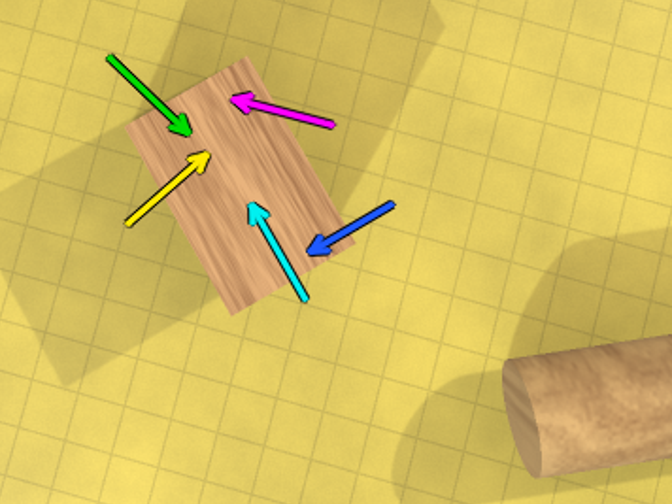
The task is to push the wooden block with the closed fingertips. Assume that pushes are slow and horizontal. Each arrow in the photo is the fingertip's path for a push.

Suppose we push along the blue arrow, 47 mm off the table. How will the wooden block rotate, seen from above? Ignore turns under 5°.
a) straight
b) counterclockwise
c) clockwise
c
